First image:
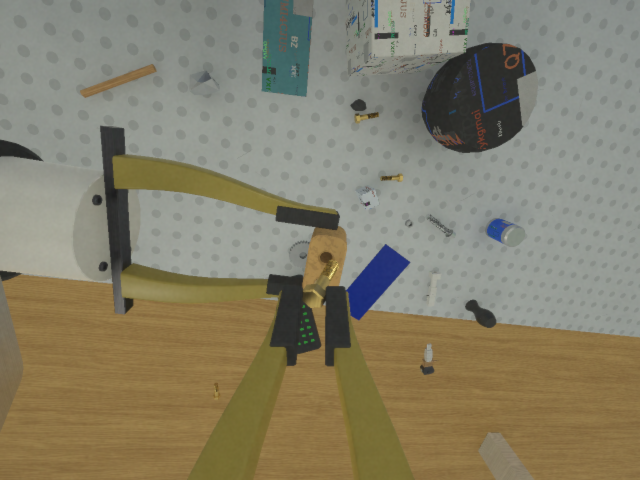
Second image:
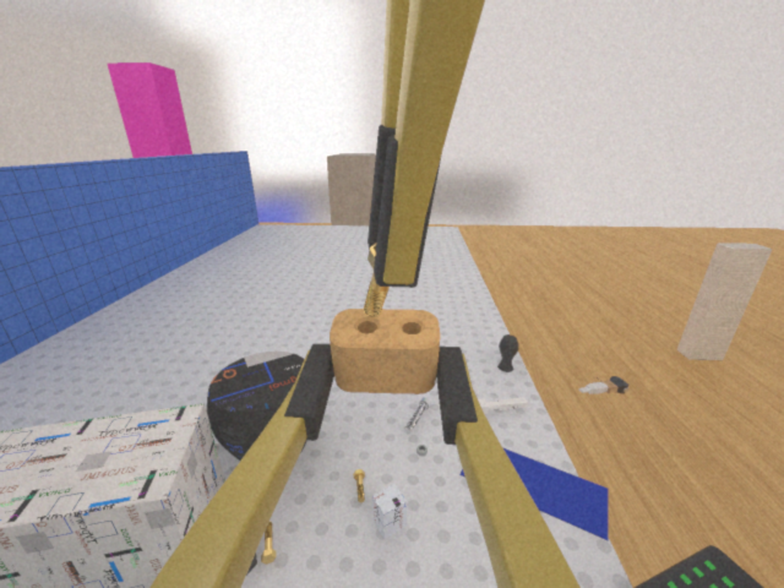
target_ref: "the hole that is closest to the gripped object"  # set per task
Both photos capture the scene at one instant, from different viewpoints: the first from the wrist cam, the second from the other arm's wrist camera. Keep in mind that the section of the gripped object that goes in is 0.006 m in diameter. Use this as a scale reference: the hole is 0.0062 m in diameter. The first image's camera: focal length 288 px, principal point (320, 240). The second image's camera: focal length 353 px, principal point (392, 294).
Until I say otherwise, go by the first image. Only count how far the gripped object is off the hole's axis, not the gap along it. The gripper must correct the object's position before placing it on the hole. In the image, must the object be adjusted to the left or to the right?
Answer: To the left
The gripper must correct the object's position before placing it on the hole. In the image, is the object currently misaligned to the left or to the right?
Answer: To the right
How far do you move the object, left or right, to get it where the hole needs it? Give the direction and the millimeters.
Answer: 4 mm left
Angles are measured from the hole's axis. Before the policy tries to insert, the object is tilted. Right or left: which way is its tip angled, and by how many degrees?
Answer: Right, 17 degrees
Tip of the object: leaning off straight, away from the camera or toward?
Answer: Toward
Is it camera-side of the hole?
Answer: No.
